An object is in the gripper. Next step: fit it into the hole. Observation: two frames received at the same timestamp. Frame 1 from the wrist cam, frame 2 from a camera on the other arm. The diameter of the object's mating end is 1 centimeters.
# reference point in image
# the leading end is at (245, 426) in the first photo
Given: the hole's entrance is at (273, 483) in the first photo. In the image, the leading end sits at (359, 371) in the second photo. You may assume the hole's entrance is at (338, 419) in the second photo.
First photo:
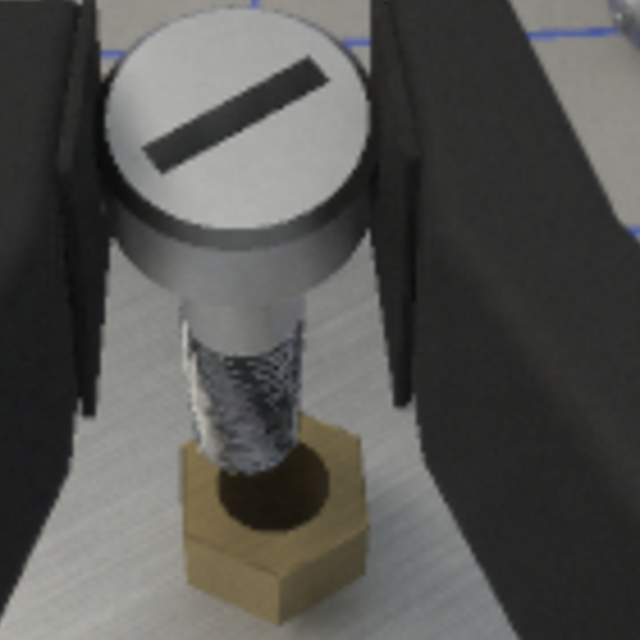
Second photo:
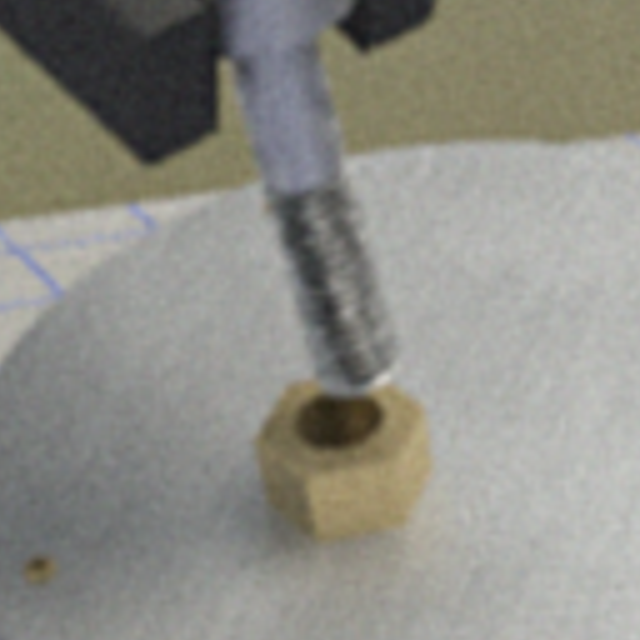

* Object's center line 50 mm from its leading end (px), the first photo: (237, 138)
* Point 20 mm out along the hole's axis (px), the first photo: (273, 366)
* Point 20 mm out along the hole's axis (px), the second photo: (314, 281)
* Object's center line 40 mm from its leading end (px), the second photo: (272, 52)
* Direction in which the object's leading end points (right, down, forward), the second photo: [0.23, 0.82, 0.52]
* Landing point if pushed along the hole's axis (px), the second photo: (366, 418)
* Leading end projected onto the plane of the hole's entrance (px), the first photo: (246, 464)

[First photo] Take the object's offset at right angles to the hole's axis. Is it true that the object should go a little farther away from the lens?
No

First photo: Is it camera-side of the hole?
No.

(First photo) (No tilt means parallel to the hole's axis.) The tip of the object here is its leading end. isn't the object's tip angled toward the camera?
no

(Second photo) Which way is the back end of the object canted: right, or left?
It's canted left.

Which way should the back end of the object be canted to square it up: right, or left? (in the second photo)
It should be canted right.
